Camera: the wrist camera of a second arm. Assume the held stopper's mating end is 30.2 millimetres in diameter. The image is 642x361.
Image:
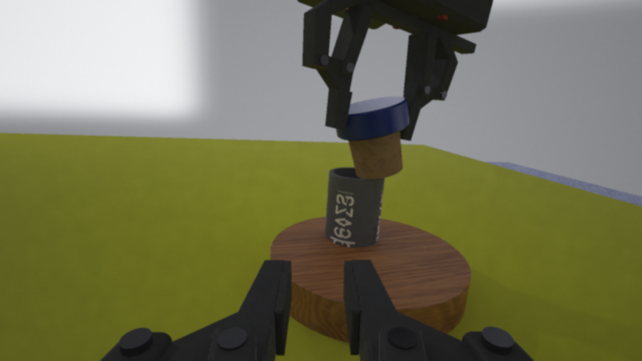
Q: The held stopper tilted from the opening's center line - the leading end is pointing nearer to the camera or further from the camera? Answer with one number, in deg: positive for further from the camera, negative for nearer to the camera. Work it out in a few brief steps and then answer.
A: If it were straight, the held stopper would be seen about 78° from end-on
It's seen about 70° from end-on
Its rear end leans 78 - 70 = 8° nearer to the camera, so its leading end points further from the camera
Answer: 8
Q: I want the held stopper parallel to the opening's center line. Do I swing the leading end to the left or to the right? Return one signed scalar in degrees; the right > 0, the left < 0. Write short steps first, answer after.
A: Leading end at (379, 170)
30 mm back along its center line: (371, 122)
If it were straight, that would be at (384, 120)
The difference has a component of 12.8 px to the left
At about 1.72 px/mm, that's 12.8 / 1.72 = 7.4 mm
Its rear end leans asin(7.4 / 30) = 14° that way, so its leading end points to the right
Answer: -14
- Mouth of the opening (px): (356, 173)
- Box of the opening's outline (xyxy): [333, 167, 380, 178]
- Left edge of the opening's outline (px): (333, 170)
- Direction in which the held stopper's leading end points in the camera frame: [0.21, 0.91, 0.35]
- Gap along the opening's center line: 4.3 mm
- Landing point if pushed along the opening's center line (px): (378, 176)
